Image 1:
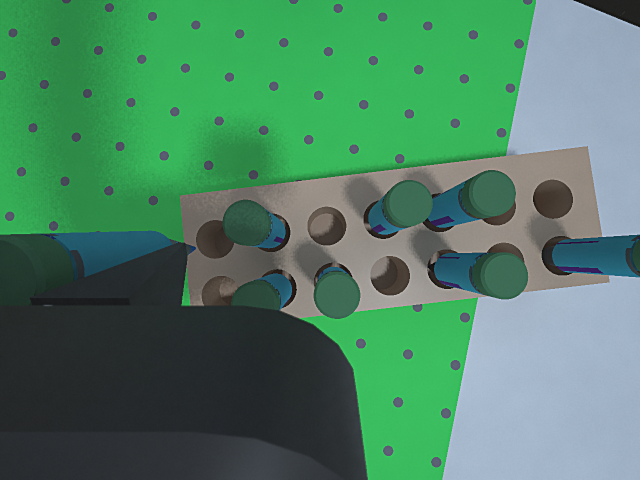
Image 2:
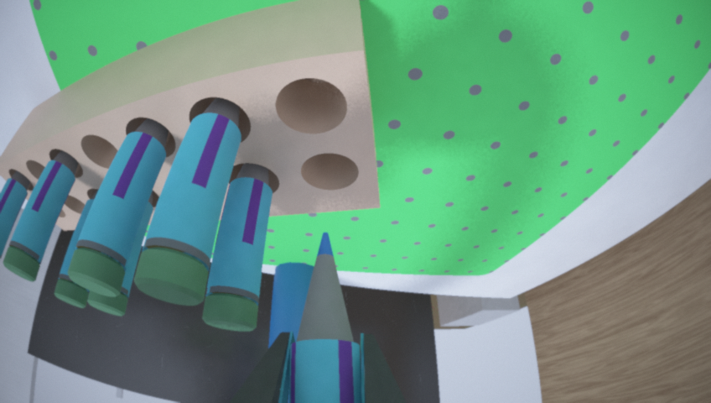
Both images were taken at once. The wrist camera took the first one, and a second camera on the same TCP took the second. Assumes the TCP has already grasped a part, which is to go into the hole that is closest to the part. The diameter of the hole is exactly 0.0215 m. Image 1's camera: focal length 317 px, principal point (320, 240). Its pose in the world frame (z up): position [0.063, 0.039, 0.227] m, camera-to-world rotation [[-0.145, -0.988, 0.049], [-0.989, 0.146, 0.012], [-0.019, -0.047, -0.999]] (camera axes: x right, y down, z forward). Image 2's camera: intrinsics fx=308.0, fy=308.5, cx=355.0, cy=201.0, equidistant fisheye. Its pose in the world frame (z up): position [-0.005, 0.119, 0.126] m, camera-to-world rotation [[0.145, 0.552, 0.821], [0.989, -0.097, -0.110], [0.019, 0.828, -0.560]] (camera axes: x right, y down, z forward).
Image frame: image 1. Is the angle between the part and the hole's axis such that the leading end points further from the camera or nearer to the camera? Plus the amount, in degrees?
1° nearer
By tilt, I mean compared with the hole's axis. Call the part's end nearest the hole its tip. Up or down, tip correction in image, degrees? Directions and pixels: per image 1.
Down 5°
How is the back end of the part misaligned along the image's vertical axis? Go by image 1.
Tilted down
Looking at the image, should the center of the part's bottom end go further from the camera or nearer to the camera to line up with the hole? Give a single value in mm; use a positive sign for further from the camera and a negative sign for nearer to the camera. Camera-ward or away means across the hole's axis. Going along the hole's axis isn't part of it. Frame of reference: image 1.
0.6
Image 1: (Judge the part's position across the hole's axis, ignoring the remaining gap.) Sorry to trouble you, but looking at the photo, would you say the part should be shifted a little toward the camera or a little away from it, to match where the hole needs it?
away
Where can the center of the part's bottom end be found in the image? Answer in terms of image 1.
(194, 248)
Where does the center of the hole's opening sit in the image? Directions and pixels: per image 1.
(215, 239)
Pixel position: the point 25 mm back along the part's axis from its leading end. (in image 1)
(165, 252)
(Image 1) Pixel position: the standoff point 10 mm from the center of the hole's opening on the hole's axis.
(208, 238)
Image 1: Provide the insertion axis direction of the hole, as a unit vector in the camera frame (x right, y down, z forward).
[0.02, 0.05, 1.00]
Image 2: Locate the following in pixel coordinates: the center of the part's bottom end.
(325, 233)
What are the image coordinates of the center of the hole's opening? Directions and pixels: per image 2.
(329, 172)
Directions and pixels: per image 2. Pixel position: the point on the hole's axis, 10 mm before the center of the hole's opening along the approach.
(328, 195)
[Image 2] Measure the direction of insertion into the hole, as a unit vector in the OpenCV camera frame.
[-0.02, -0.83, 0.56]
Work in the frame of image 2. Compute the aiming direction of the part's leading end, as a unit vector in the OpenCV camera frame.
[-0.04, -0.77, 0.63]
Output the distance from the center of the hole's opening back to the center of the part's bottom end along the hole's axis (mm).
28.3
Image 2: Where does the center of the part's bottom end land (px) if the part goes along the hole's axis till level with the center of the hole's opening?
(328, 163)
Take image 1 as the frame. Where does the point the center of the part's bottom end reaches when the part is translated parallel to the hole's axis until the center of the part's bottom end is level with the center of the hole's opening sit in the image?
(215, 249)
